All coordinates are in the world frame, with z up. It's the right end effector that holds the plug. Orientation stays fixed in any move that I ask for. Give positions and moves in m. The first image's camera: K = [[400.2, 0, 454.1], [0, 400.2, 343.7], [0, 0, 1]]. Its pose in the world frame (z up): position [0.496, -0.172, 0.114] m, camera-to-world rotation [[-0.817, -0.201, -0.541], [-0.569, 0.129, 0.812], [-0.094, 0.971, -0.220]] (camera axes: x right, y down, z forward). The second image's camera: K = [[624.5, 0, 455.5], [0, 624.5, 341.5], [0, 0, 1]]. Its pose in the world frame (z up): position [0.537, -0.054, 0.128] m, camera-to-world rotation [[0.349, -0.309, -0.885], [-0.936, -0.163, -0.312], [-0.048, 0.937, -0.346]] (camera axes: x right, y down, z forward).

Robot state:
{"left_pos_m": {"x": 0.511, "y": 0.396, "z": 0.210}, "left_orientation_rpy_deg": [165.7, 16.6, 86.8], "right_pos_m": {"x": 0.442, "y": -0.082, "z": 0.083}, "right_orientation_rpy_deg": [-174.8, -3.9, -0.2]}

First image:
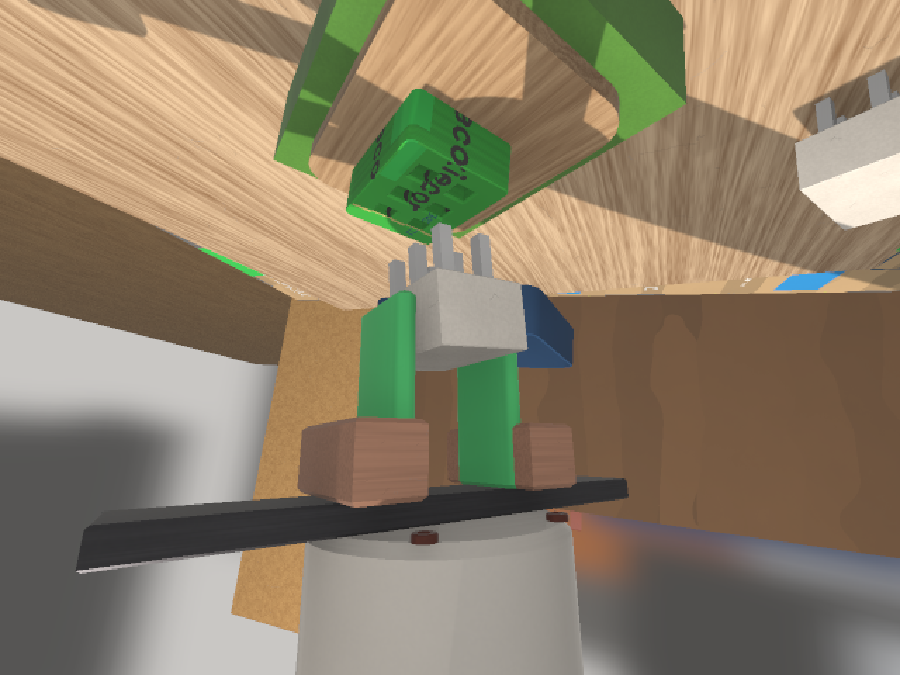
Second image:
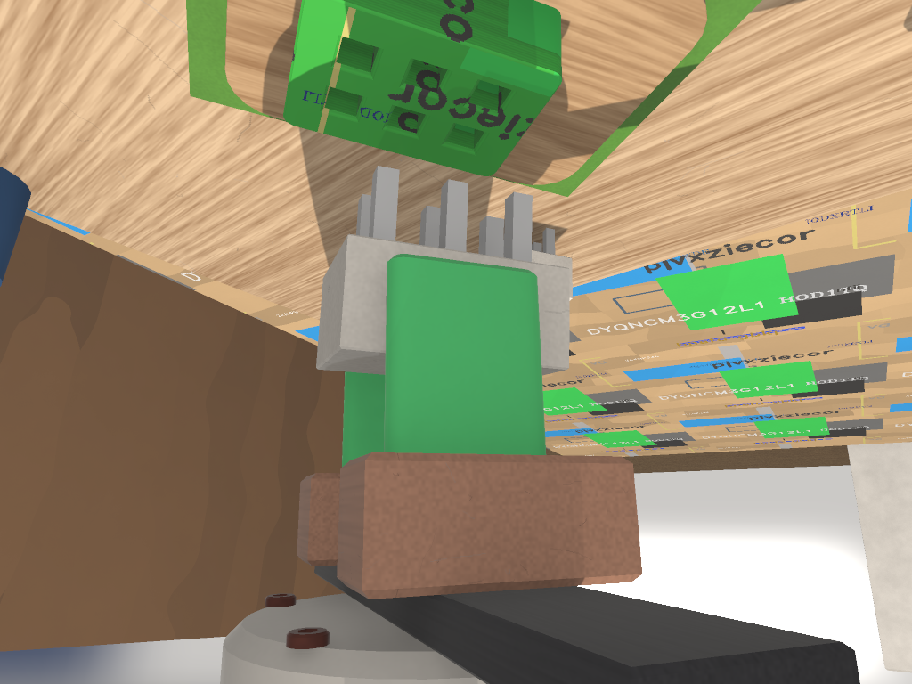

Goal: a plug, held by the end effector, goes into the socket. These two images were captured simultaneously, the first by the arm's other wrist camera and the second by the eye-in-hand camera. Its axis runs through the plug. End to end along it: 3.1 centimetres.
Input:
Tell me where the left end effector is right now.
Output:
{"x": 0.511, "y": 0.396, "z": 0.210}

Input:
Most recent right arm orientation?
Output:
[-174.8, -3.9, -0.2]

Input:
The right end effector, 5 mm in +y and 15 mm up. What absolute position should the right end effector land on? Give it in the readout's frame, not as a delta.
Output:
{"x": 0.442, "y": -0.077, "z": 0.098}
